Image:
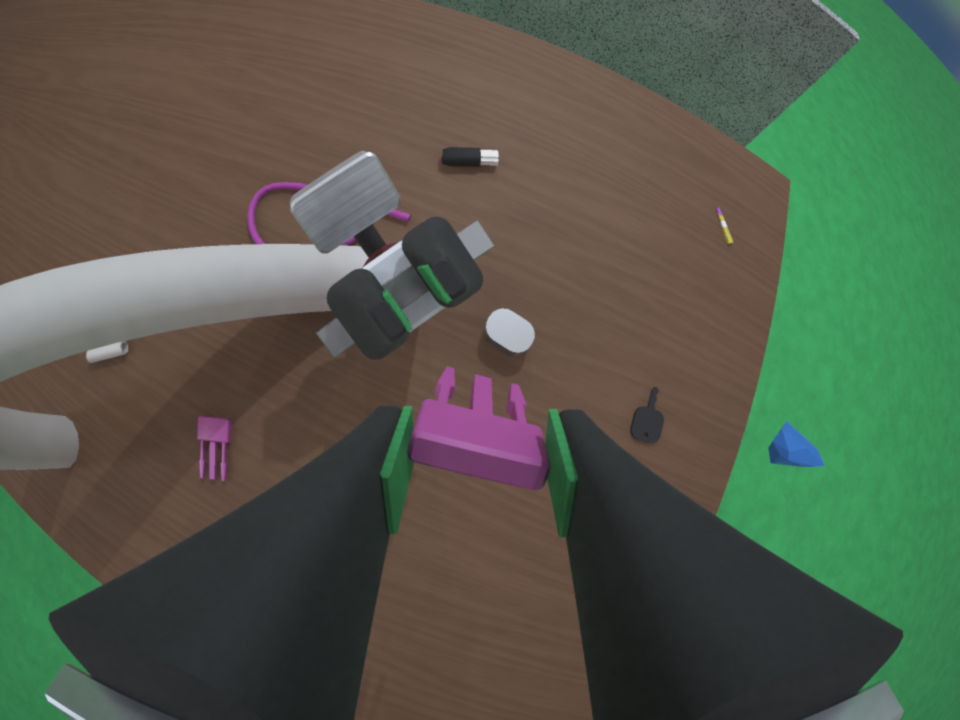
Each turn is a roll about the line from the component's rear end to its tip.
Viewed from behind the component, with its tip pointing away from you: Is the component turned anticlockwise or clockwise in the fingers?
Clockwise
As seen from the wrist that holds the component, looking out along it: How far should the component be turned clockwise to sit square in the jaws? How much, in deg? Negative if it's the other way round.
-14
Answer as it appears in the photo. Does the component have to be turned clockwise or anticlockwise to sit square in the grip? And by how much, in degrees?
14 degrees anticlockwise
